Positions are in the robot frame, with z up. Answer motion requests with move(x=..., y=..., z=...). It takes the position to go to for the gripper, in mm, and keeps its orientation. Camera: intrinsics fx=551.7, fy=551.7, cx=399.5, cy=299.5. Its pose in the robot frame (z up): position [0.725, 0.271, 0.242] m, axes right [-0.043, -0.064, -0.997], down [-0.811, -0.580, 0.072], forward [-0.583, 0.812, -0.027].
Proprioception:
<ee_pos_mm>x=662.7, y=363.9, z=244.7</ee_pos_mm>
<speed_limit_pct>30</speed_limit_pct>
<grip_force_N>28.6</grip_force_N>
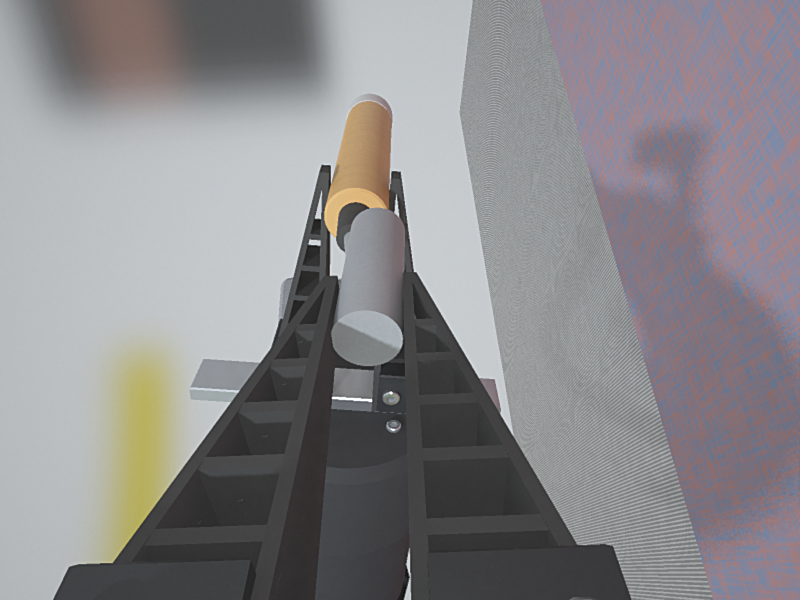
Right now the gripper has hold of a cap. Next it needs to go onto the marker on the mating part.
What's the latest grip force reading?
28.6 N

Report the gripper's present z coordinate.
244.7

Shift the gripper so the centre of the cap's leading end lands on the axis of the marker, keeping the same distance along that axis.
move(x=656.3, y=364.3, z=251.6)

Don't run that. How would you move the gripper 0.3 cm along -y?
move(x=662.7, y=360.9, z=244.7)
